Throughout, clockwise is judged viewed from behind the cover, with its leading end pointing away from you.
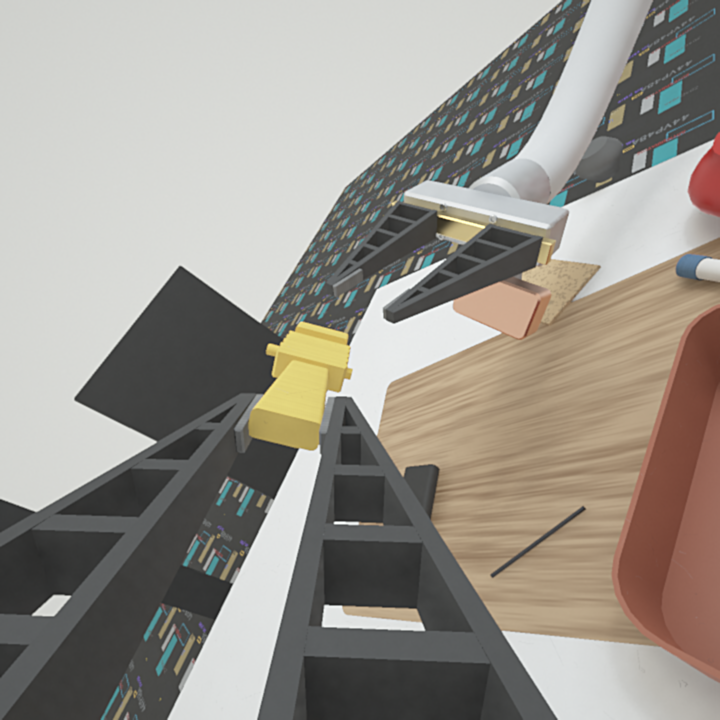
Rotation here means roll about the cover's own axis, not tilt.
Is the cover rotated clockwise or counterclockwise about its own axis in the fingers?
Clockwise
